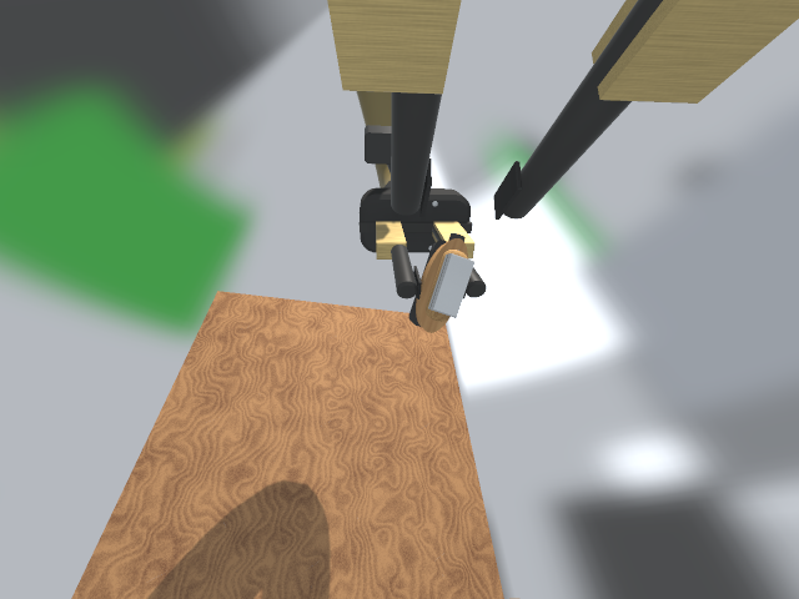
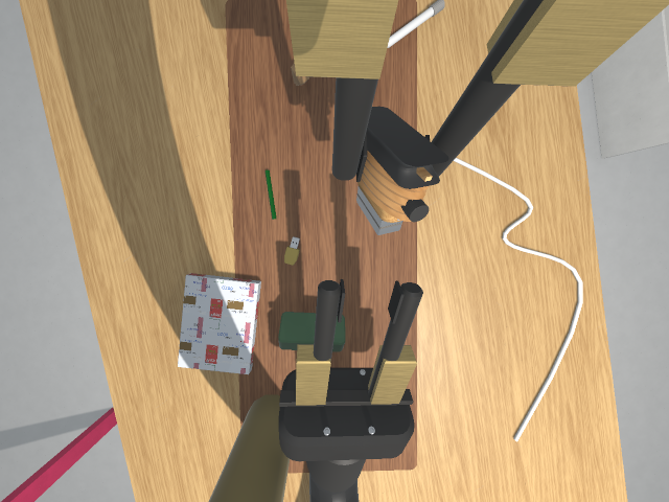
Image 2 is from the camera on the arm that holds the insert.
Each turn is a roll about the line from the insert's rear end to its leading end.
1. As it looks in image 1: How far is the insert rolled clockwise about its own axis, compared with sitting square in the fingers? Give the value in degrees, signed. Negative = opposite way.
19
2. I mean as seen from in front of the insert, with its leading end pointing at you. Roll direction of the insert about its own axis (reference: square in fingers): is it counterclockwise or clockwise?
Clockwise
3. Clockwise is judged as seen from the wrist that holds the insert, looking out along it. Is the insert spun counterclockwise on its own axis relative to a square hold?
Yes
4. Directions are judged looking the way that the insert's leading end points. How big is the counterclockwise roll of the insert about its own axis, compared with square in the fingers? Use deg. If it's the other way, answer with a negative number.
19
